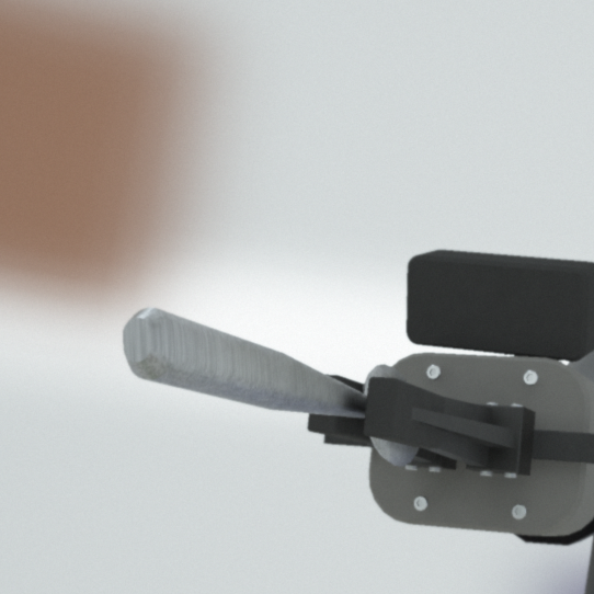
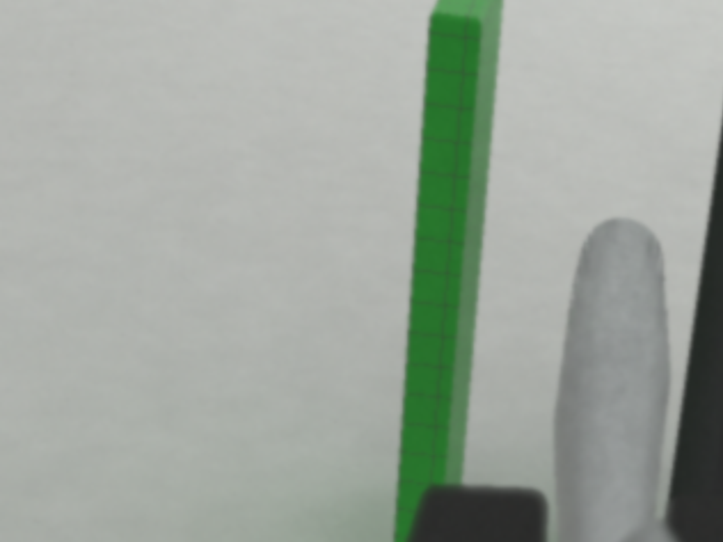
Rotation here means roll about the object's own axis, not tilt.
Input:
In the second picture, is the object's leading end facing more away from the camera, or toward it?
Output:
away
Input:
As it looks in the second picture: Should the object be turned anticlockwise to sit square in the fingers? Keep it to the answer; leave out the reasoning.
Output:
yes
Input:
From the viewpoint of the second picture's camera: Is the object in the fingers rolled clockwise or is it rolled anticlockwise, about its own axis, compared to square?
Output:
clockwise
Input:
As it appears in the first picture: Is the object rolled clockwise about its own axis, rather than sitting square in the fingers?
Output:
no
